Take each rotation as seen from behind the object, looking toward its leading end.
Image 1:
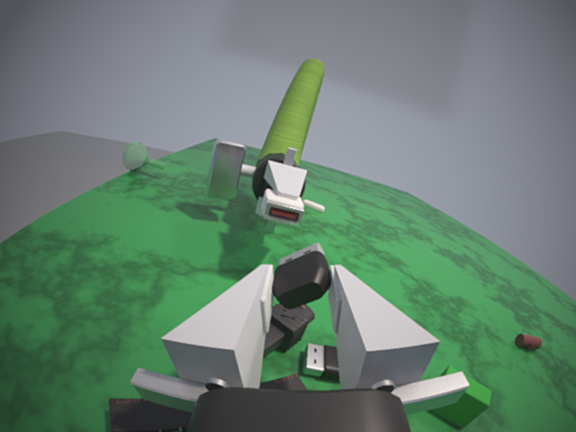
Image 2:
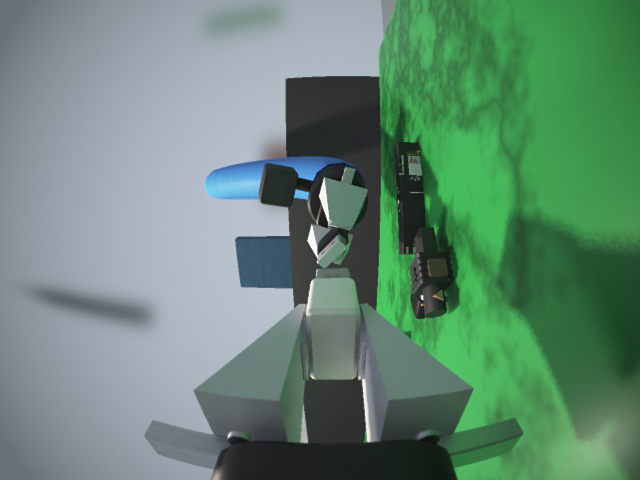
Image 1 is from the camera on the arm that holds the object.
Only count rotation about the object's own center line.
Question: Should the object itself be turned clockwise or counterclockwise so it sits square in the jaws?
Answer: clockwise
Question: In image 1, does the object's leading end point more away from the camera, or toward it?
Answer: away
